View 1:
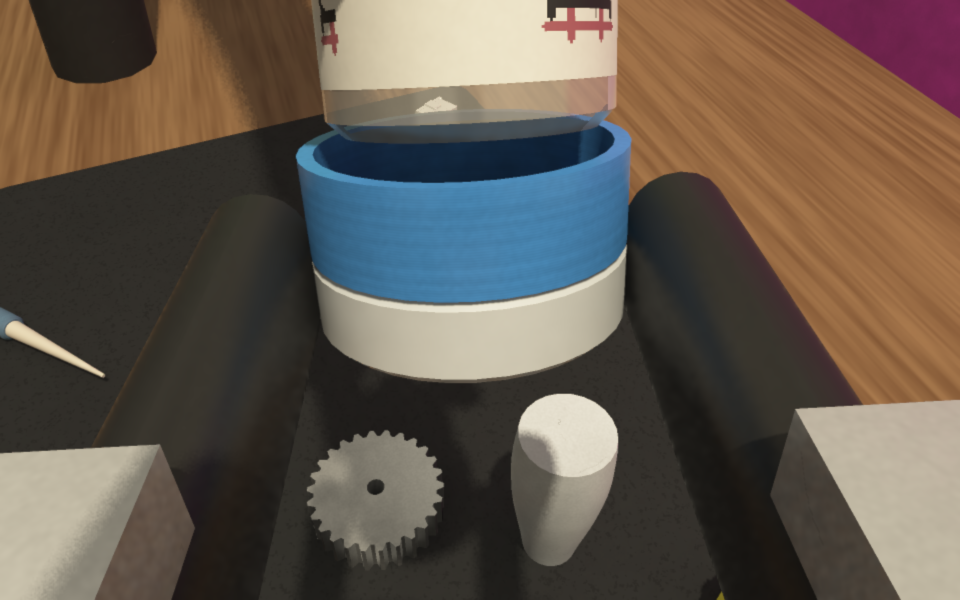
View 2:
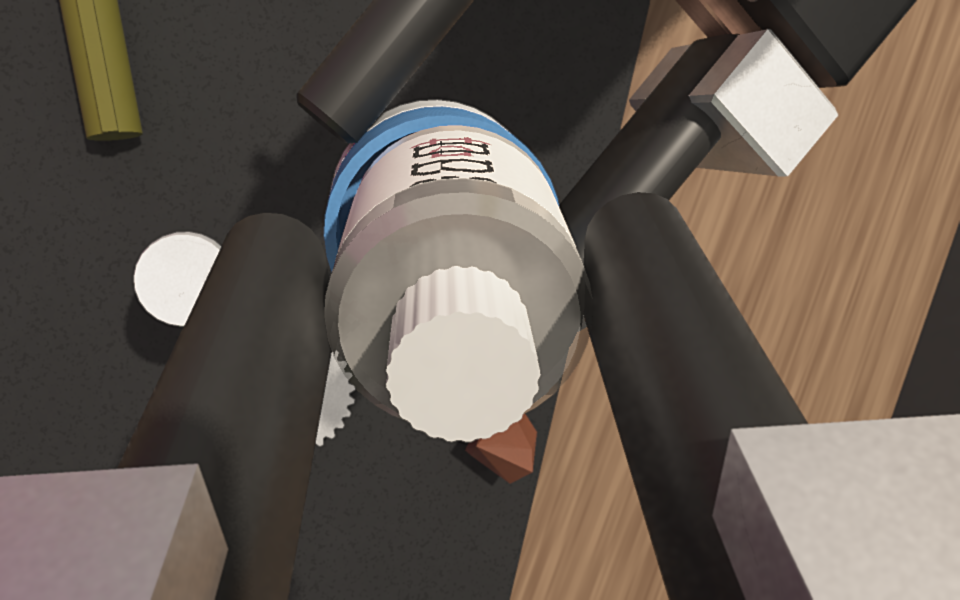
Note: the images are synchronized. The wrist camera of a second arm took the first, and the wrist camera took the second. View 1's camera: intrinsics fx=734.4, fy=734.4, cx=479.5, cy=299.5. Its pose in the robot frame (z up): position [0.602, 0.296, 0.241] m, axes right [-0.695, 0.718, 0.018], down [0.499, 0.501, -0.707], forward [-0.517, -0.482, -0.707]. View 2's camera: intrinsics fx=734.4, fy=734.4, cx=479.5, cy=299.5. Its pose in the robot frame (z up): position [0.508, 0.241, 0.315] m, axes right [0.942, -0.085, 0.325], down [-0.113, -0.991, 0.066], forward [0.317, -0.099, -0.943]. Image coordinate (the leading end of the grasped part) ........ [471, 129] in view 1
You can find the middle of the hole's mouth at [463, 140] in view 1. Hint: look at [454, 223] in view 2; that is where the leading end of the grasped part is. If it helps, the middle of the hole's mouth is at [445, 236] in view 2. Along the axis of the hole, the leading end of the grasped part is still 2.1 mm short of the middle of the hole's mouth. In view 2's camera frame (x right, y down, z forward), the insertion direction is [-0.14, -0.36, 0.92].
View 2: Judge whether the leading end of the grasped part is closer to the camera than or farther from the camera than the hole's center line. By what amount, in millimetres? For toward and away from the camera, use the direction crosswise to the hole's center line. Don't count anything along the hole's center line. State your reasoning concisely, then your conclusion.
View 2: leading end at [454, 223], hole at [445, 236]
View 1: leading end at [471, 129], hole at [463, 140]
Let g be the gap along the axis, d the offset away from view 2's camera, and s the offset to the right in view 2
s ≈ 2.3 mm
In view 2 it looks -1.7 mm out along the axis: 0.3 g + 0.95 d - 0.03 s = -1.7
In view 1 it looks 1.3 mm out along the axis: 0.97 g + 0.11 d - 0.2 s = 1.3
Solving: g = 2.1 mm, d = -2.4 mm
=> closer, 2.4 mm

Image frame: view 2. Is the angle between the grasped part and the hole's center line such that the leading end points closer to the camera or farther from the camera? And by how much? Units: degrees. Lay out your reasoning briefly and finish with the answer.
If it were straight, the grasped part would be seen about 17° from end-on
It's seen about 21° from end-on
Its rear end leans 21 - 17 = 4° farther from the camera, so its leading end points closer to the camera
=> closer, 4 degrees
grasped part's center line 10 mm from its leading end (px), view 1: [467, 43]
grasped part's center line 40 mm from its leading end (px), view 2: [461, 337]
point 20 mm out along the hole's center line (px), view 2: [458, 274]
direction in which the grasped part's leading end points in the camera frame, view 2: [-0.05, -0.45, 0.89]
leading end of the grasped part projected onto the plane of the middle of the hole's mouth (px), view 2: [452, 220]
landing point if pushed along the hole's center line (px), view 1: [472, 146]

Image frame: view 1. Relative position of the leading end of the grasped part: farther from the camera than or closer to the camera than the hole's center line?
closer

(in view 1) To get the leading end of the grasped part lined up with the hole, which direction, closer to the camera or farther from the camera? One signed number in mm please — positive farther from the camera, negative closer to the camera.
3.2
